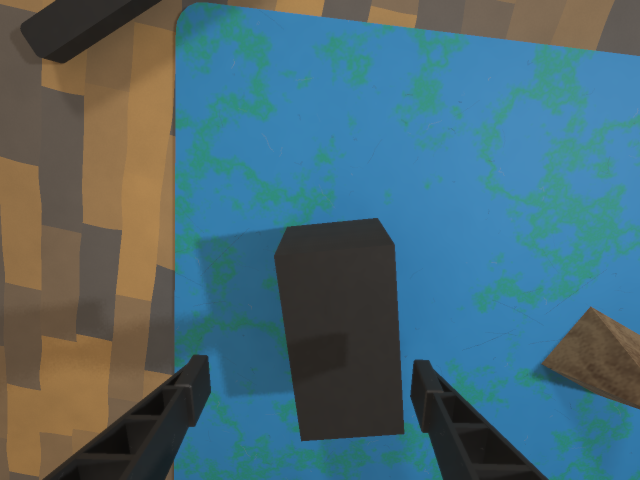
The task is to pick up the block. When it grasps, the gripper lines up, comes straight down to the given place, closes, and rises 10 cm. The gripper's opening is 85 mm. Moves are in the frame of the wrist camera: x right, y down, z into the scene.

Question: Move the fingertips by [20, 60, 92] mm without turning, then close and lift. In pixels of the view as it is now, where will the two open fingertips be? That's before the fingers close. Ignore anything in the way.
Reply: [280, 411] and [405, 414]

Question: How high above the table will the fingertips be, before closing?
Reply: 20 mm

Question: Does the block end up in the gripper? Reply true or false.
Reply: false
